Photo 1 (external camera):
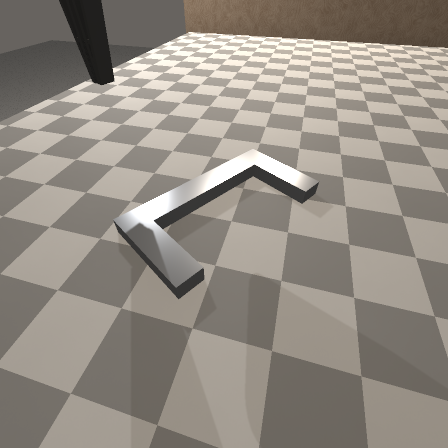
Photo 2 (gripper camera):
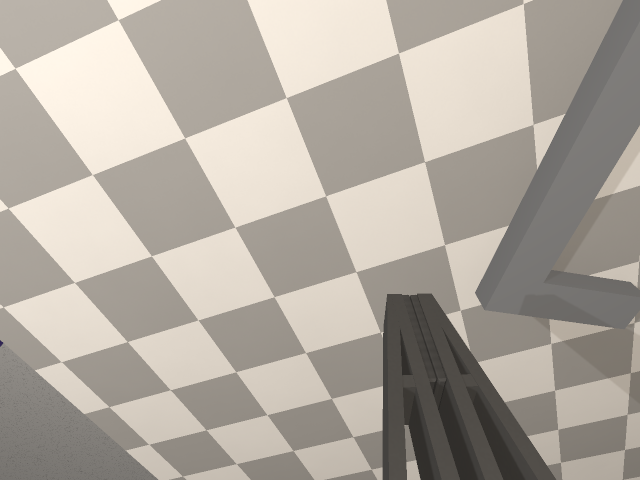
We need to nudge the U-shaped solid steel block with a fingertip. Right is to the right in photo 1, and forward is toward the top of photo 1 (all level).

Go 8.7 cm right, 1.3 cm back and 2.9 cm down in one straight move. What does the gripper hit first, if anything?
Nothing
